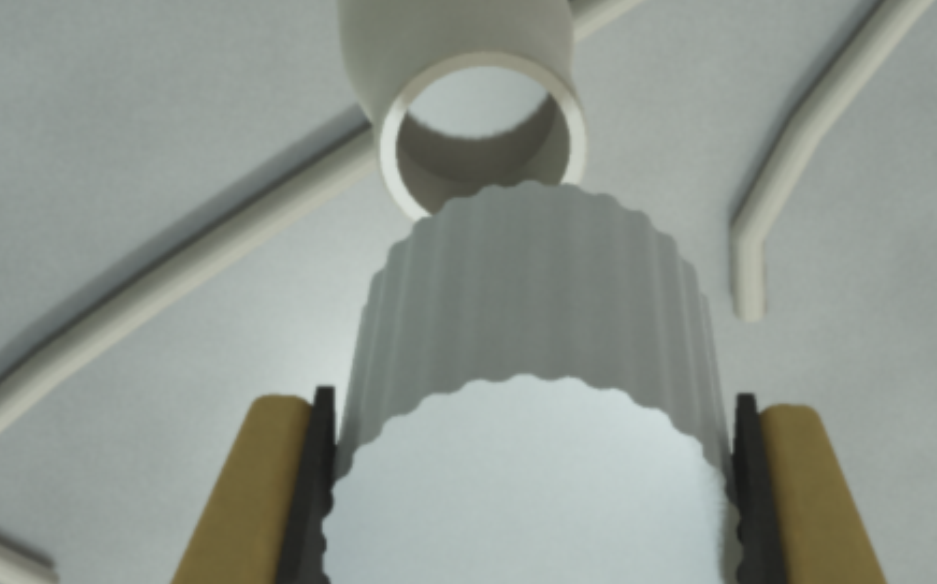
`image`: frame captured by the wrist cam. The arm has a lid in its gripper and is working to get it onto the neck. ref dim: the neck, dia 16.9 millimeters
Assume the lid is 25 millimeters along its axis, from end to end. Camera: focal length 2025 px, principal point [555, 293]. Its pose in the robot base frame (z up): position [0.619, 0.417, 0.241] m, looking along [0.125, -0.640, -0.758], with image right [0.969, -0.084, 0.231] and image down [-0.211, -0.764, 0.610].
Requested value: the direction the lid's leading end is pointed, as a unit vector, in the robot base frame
[0.21, -0.22, -0.95]
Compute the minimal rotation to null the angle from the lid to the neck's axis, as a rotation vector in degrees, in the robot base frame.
[1, 7, -1]
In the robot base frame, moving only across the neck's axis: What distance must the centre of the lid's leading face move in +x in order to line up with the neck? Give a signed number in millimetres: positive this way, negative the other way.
-1
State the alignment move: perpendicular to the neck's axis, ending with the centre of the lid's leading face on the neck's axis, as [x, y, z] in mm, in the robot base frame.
[-0.6, 0.9, -0.2]
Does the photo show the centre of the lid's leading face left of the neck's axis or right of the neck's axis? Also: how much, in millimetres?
0 mm
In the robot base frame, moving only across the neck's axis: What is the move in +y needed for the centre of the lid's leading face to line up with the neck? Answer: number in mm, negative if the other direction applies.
+1
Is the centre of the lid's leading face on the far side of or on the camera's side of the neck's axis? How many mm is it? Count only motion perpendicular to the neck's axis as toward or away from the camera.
far side, 1 mm
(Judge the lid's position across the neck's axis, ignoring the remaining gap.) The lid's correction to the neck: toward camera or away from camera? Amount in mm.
Toward camera, 1 mm.
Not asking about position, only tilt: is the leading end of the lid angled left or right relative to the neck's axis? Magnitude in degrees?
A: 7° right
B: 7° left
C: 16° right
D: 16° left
A
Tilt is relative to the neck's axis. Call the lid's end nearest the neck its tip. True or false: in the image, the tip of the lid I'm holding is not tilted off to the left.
True
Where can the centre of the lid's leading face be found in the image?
[536, 341]
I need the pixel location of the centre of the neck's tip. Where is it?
[483, 149]
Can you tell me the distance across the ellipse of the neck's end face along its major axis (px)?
215 px
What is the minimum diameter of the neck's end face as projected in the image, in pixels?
196 px
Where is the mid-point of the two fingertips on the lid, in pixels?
[534, 471]
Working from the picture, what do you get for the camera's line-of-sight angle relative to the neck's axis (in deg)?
24°
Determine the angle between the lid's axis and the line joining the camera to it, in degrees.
29°
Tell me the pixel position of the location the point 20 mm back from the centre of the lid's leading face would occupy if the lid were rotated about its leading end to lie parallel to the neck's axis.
[576, 508]
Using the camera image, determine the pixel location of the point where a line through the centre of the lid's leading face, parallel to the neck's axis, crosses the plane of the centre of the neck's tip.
[492, 158]
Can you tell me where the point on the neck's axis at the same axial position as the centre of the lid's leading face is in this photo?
[526, 331]
